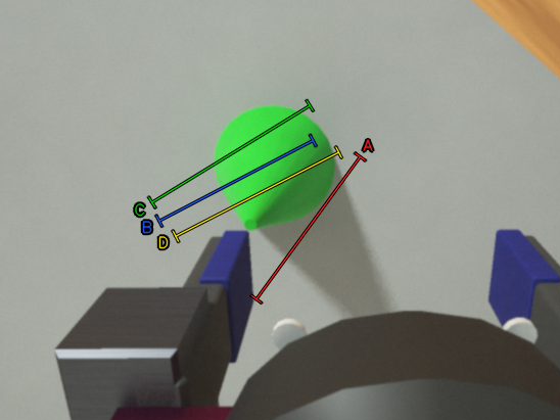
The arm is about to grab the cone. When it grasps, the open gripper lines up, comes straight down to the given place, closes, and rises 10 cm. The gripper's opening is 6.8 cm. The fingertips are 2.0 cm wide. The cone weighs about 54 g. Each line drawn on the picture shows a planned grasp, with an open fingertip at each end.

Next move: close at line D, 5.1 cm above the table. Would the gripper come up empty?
No
